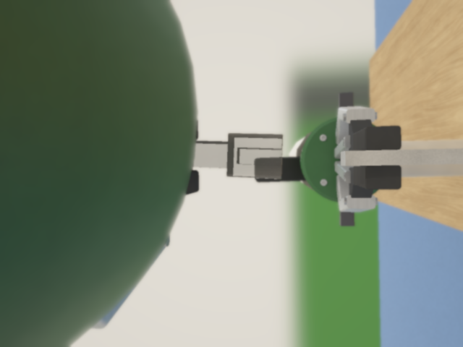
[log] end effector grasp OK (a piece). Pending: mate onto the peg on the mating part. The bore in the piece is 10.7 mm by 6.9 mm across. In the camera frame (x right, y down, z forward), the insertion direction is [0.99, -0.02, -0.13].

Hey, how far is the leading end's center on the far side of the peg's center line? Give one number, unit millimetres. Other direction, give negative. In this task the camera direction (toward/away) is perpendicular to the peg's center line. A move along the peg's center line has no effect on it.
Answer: -5.0

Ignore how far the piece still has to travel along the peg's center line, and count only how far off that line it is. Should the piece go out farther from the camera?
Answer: Yes

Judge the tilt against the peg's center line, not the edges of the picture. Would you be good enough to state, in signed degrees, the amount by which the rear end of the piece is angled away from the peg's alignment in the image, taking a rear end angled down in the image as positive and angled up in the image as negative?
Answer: -3°

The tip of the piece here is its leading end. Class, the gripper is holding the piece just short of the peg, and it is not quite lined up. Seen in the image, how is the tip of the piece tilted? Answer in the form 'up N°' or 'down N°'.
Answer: down 3°

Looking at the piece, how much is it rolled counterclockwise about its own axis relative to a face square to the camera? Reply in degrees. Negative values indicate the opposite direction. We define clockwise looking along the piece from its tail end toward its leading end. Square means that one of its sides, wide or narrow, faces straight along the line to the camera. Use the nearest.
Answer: 2
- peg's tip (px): x=342, y=158
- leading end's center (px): x=281, y=157
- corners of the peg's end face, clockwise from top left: x=340, y=151, x=345, y=151, x=345, y=165, x=340, y=165
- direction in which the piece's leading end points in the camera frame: [0.99, 0.04, -0.13]
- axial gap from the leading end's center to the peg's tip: 26.2 mm
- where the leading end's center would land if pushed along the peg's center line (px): x=345, y=156
